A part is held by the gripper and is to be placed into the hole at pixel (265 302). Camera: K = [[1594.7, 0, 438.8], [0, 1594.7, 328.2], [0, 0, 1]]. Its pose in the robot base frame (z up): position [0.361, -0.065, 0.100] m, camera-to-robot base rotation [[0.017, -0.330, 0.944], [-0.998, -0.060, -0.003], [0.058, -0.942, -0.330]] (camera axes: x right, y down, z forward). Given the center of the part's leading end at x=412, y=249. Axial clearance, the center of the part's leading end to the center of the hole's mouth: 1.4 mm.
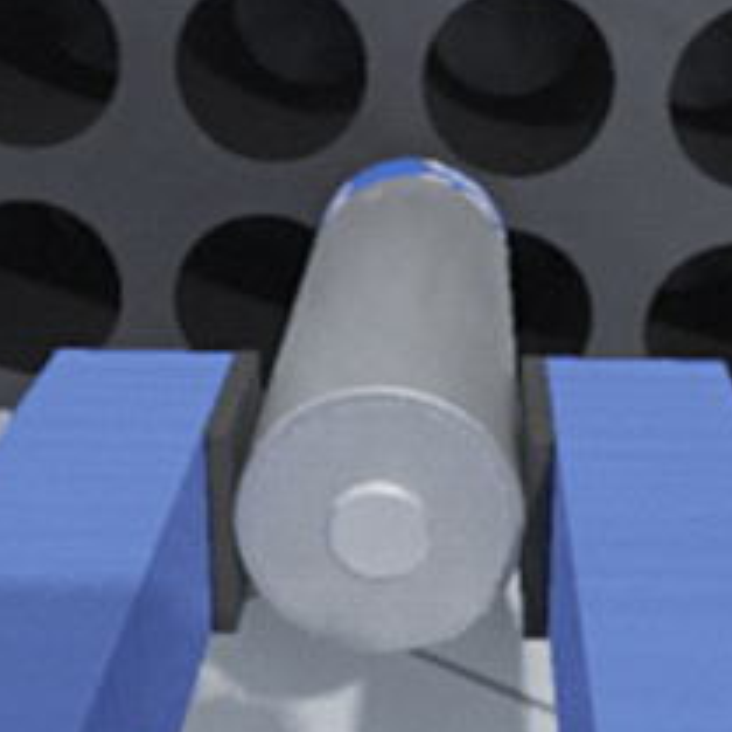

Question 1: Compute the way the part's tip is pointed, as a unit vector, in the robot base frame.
[1.00, 0.00, 0.00]
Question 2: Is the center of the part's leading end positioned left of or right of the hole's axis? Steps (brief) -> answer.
Tip at x=412, y=249, hole at x=265, y=302
Gap along the axis ≈ 1.4 mm
Pushed straight in, it lands at x=412, y=246
Its miss has a component of 127.9 px right
Scale that way ≈ 8.75 px/mm
Offset = 127.9 / 8.75 = 14.6 mm
So: right
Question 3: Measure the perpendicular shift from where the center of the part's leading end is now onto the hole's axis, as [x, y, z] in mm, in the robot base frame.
[0.0, 16.6, -7.9]
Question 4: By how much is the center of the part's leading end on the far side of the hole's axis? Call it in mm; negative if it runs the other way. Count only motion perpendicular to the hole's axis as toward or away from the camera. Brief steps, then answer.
Tip at x=412, y=249, hole at x=265, y=302
Gap along the axis ≈ 1.4 mm
Pushed straight in, it lands at x=412, y=246
Its miss has a component of 91.7 px toward the camera
Scale that way ≈ 8.31 px/mm
Offset = 91.7 / 8.31 = 11.0 mm
So: -11.0
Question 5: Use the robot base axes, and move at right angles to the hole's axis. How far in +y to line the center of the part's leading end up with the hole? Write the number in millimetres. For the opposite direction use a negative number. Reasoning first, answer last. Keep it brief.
Move right ≈ -14.6 mm, along [0.00, -0.98, -0.20]
Move away from the camera ≈ 11.0 mm, along [0.00, 0.20, -0.98]
y: -14.6 × -0.98 + 11.0 × 0.2 = 16.5 mm
So: 16.5
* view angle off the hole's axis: 20°
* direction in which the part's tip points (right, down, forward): [0.02, -0.33, 0.94]
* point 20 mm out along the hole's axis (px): x=242, y=363
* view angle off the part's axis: 17°
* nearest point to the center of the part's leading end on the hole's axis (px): x=264, y=306
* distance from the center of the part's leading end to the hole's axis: 18.3 mm
